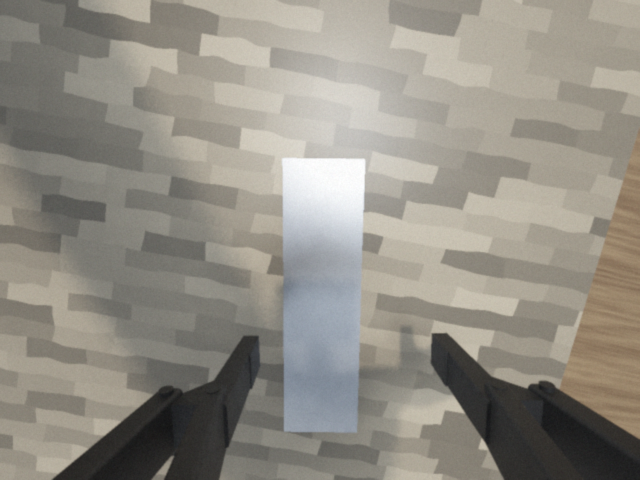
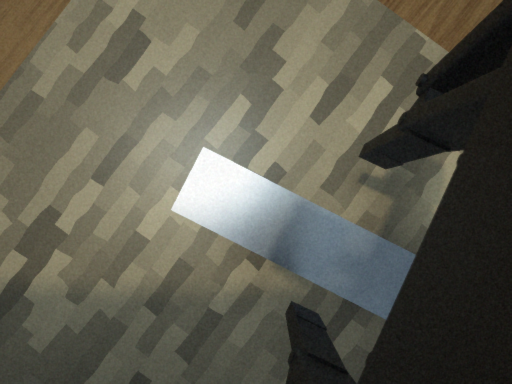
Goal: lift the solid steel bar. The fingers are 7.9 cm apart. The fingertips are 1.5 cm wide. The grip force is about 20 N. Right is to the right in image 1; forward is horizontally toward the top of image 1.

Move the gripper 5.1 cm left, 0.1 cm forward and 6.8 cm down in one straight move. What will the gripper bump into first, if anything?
The solid steel bar

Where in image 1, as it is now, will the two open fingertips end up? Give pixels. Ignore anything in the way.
[201, 301] and [320, 300]
